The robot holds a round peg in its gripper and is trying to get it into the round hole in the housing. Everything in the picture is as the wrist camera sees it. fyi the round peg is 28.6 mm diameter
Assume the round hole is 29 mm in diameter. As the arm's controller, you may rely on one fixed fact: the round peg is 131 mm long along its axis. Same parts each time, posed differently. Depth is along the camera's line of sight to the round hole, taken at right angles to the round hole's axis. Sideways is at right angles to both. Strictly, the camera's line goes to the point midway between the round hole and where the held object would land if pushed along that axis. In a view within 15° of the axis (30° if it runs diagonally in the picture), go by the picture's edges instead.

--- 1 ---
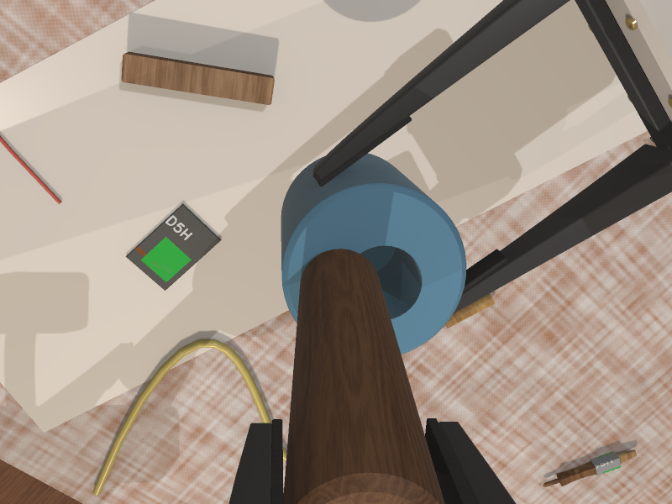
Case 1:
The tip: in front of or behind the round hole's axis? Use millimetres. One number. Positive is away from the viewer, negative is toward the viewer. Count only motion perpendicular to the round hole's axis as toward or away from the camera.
-5.8
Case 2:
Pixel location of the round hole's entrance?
(382, 283)
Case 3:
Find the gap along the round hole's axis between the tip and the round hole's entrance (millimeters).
0.9

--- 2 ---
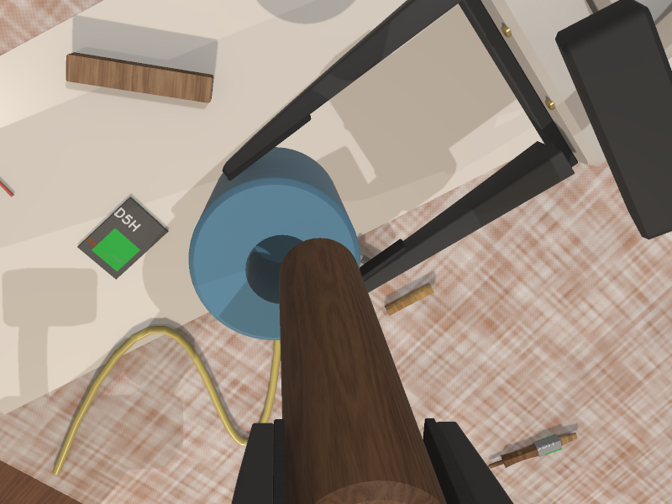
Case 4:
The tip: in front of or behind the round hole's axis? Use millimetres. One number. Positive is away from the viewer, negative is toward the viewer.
-5.5
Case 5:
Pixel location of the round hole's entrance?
(282, 270)
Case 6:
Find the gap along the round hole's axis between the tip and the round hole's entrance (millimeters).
25.0

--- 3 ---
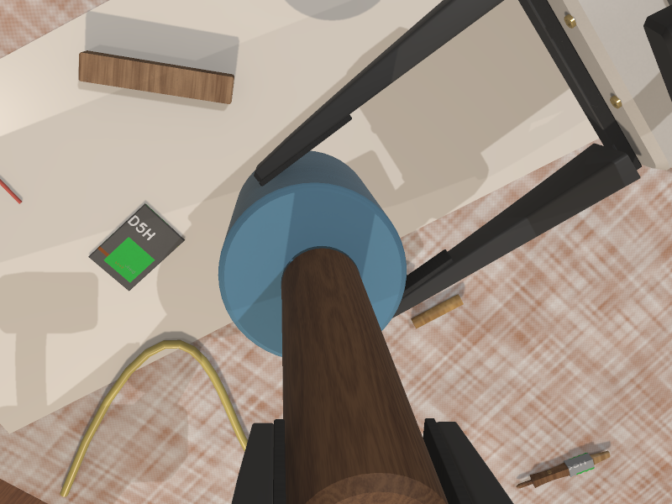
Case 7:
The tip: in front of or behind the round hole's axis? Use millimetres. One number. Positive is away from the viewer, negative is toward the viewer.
0.0
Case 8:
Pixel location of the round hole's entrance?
(321, 284)
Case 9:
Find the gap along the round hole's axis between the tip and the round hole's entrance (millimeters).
0.1

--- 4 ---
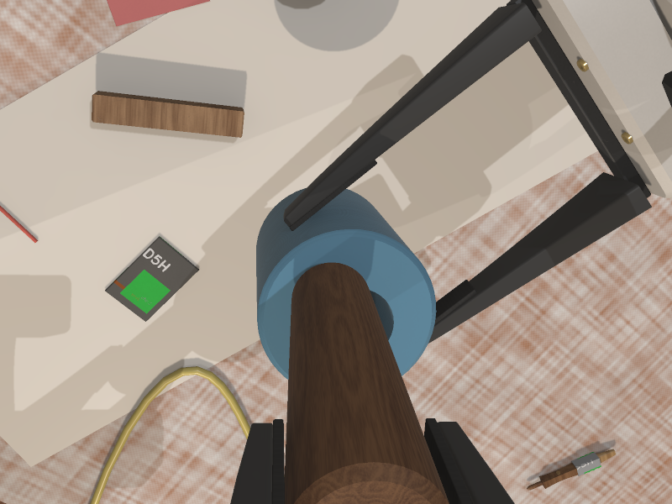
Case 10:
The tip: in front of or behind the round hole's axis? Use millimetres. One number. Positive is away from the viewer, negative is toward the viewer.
-14.8
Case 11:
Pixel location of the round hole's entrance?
(356, 324)
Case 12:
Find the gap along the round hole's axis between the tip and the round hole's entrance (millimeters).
3.7

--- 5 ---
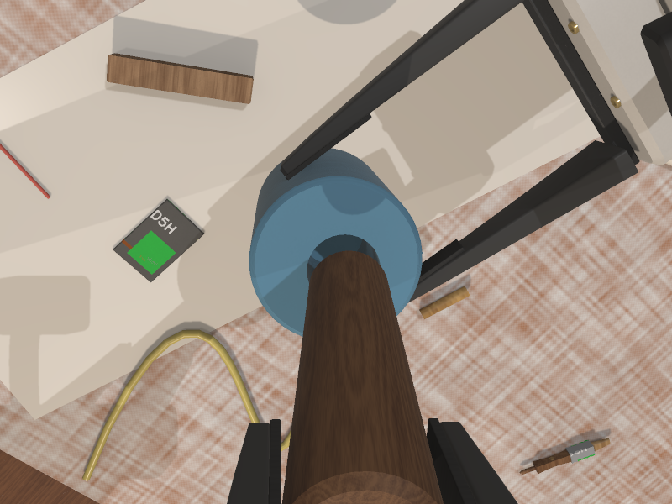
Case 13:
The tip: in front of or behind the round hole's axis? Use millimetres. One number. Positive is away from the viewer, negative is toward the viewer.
0.0
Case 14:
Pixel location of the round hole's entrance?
(343, 270)
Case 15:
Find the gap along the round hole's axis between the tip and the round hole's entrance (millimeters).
19.2

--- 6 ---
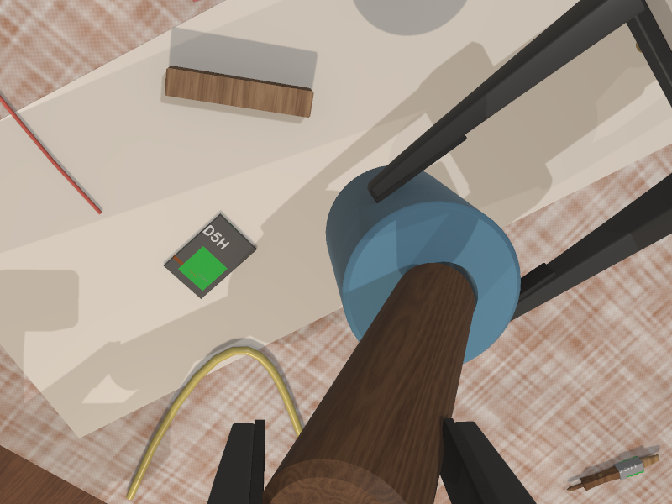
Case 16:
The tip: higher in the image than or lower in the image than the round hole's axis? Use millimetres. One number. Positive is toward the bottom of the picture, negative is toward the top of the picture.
-3.4
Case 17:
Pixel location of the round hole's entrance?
(440, 298)
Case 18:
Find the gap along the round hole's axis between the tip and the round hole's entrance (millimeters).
9.9

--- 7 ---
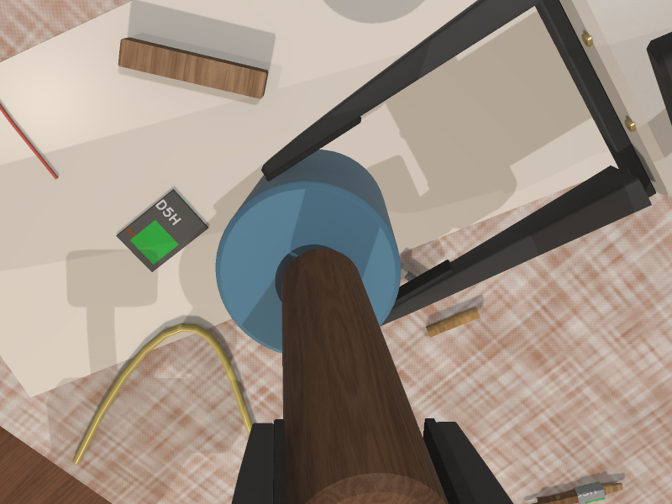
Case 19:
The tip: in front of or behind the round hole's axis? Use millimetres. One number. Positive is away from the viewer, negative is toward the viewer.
-0.7
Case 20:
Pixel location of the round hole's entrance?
(314, 282)
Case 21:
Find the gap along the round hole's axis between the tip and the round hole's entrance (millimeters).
3.5
